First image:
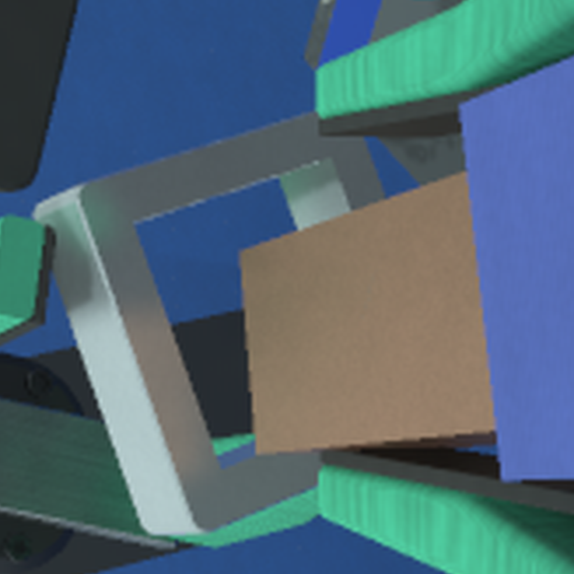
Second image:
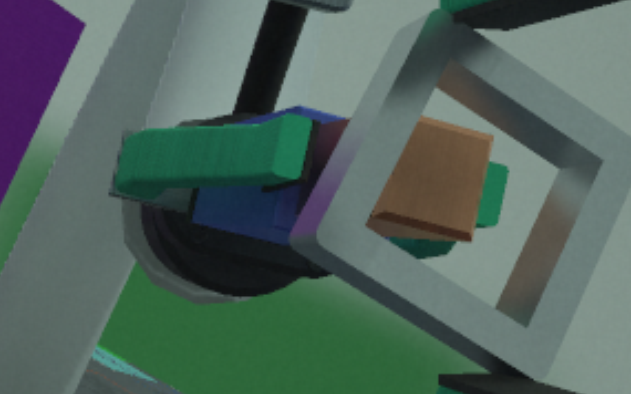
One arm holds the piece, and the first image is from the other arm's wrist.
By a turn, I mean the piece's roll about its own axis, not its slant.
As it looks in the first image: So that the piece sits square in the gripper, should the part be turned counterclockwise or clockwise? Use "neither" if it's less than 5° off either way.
clockwise
